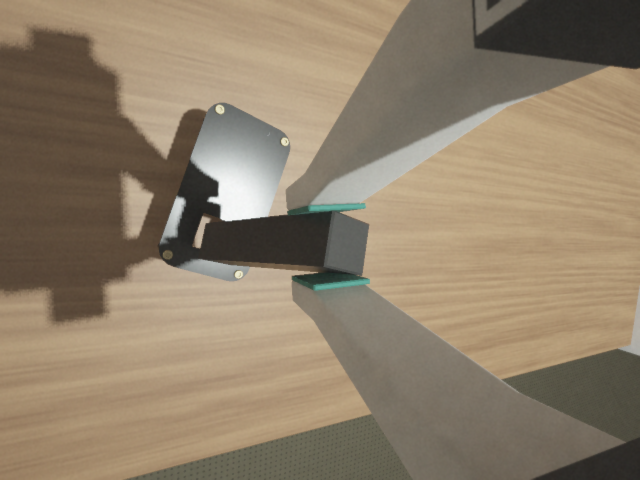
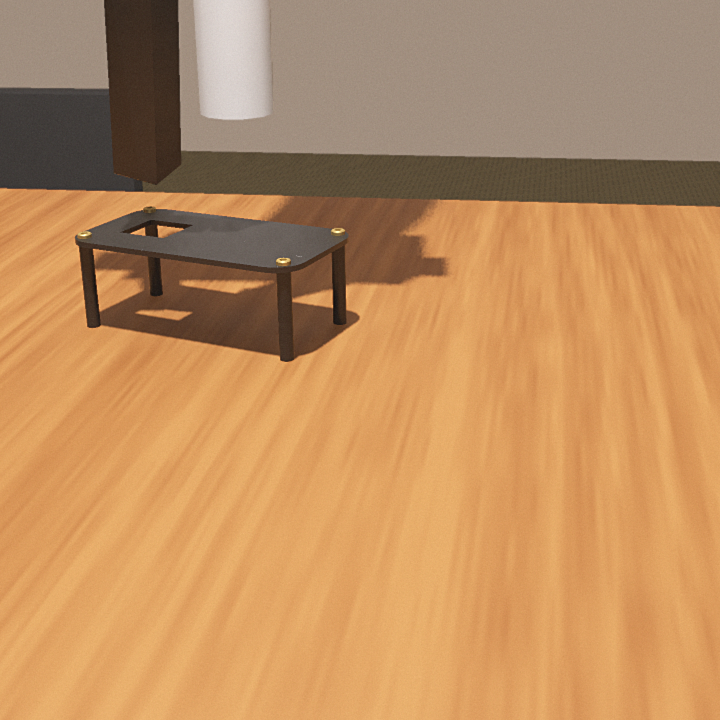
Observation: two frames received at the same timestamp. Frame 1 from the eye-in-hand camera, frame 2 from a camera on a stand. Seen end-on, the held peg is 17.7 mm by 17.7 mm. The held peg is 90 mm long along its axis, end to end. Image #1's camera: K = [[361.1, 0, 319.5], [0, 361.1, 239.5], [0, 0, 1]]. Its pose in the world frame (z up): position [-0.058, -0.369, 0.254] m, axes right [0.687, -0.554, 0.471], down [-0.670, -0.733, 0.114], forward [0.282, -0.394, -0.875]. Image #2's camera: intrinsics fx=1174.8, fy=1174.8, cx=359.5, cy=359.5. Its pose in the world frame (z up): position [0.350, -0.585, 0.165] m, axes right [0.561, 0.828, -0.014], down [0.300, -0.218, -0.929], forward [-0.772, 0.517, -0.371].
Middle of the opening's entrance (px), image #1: [214, 235]
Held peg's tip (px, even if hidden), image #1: [217, 244]
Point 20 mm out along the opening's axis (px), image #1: [223, 239]
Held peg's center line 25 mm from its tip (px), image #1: [243, 244]
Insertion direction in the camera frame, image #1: [-0.47, -0.11, 0.87]
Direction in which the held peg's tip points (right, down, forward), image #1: [-0.67, 0.01, 0.74]
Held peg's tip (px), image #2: [147, 170]
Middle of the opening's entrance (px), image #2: [157, 228]
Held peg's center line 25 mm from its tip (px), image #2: [145, 106]
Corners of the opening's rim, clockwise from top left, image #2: [119, 232], [150, 219], [193, 224], [163, 238]
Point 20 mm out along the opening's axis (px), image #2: [152, 174]
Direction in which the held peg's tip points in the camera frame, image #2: [-0.07, 0.80, 0.59]
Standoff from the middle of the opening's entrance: 21.0 mm
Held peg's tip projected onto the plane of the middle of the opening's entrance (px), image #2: [152, 226]
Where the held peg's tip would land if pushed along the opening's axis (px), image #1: [209, 239]
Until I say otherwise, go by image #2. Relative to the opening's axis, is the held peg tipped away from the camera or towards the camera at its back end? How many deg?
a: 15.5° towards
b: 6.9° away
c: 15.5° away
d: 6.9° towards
a
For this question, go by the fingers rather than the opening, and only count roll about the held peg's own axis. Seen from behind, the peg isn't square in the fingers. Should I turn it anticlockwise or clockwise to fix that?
anticlockwise
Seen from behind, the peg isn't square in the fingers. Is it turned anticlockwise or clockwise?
clockwise
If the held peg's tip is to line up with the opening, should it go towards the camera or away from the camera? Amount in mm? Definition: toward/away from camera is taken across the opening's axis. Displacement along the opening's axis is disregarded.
3.7 mm towards
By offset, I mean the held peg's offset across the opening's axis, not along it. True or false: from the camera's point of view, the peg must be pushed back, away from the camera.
False
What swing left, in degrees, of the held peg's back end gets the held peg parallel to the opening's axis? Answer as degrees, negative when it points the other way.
2.2
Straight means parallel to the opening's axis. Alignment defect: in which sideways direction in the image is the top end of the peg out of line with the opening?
Right
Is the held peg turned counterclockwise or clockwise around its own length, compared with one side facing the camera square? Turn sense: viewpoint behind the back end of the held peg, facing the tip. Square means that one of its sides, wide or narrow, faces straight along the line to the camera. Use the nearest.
Clockwise
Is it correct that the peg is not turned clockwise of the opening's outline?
Yes
